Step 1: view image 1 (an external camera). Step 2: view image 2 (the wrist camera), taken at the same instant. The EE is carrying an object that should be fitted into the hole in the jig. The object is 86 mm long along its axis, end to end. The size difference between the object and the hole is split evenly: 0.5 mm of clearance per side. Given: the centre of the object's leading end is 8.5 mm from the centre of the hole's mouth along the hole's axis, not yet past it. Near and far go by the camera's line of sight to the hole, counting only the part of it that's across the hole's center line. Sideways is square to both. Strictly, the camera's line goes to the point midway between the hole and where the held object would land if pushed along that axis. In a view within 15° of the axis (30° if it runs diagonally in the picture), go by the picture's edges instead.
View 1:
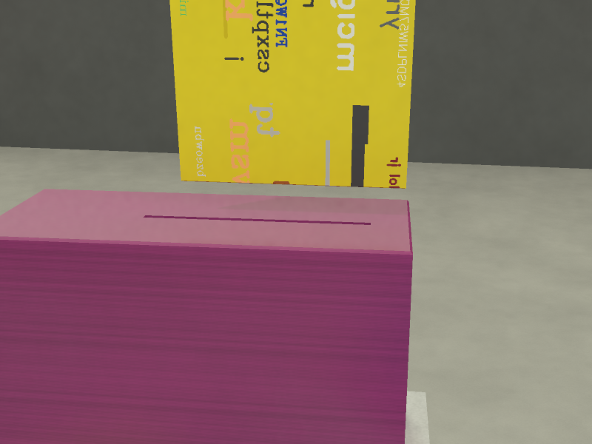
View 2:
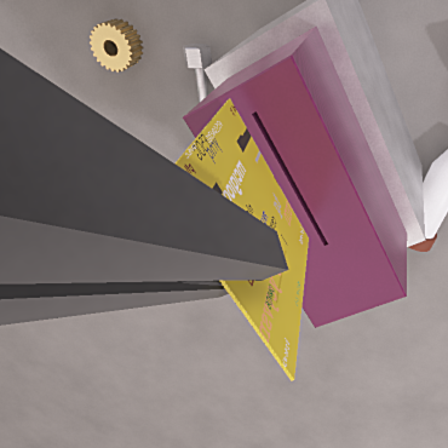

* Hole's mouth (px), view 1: (255, 220)
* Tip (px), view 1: (292, 184)
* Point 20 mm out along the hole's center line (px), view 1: (254, 137)
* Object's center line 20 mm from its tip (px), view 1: (291, 102)
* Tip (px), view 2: (271, 174)
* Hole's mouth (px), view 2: (293, 184)
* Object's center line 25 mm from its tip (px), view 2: (263, 199)
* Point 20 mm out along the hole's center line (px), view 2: (283, 206)
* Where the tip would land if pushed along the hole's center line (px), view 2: (276, 165)
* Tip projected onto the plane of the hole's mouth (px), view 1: (292, 218)

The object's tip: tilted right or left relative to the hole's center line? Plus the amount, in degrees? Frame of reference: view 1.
Right, 1°

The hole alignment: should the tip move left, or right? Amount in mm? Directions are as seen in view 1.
Left, 9 mm

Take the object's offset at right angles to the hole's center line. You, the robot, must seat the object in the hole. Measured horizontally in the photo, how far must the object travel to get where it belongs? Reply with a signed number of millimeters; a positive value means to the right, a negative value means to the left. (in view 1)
-9 mm

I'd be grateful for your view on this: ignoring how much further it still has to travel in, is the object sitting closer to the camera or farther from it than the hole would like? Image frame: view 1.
farther

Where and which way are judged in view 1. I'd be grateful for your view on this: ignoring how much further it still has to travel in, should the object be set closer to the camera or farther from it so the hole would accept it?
closer

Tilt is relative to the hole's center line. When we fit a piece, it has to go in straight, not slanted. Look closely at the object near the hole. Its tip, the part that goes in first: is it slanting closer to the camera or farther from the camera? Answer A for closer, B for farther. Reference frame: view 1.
B

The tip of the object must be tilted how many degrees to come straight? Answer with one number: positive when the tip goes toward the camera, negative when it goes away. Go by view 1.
+7°
